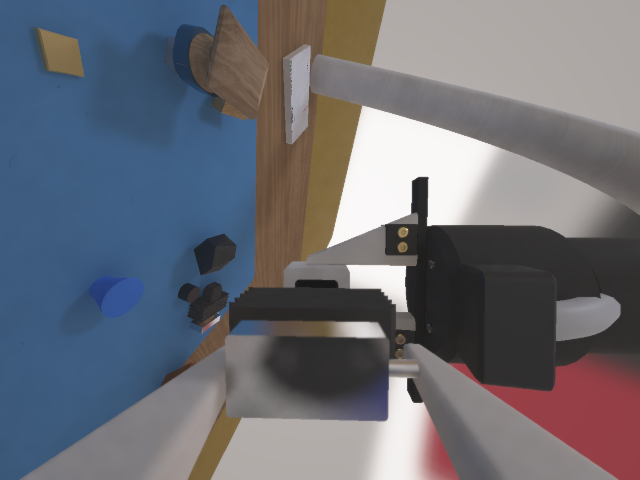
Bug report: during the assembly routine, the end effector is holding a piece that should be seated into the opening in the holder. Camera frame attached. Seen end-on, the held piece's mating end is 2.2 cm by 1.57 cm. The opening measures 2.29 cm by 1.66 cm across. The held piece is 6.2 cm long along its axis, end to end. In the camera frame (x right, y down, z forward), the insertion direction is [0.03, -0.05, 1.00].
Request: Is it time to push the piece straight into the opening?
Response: Yes. It's lined up and straight, so slide it straight in.
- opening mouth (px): [316, 295]
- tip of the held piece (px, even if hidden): [316, 300]
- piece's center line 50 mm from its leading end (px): [309, 352]
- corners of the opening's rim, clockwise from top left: [294, 279], [338, 279], [338, 311], [294, 310]
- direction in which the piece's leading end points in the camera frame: [0.03, -0.04, 1.00]
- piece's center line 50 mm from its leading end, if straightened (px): [309, 353]
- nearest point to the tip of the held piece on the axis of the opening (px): [315, 300]
